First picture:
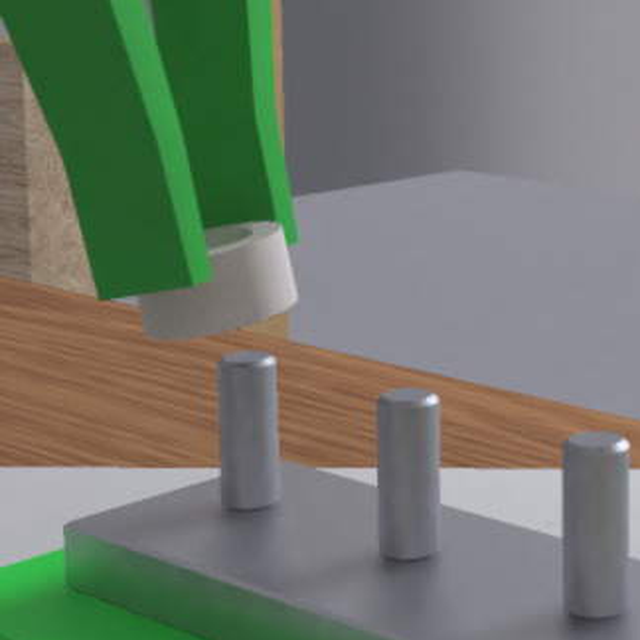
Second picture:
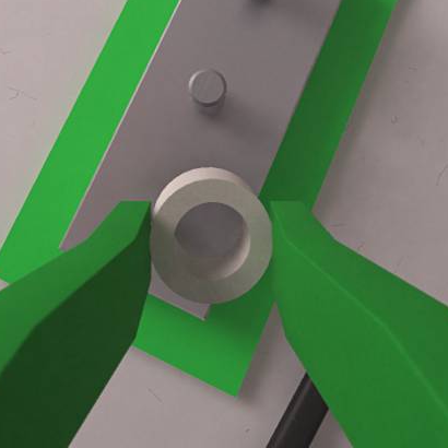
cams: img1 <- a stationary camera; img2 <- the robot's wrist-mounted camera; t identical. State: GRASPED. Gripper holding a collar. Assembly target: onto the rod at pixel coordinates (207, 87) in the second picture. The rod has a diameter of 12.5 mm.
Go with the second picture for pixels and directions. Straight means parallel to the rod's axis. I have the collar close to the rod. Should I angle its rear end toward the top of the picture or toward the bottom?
Top
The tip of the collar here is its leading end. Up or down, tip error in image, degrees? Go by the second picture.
Up 10°
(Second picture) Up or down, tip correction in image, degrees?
Down 10°
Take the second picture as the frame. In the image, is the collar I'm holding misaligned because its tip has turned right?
No
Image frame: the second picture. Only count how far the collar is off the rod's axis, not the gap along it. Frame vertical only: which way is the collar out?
Toward the bottom
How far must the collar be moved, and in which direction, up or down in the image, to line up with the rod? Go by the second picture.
40.0 mm up
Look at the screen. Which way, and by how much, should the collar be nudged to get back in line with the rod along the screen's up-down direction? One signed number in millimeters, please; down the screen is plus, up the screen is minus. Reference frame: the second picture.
-40.0 mm
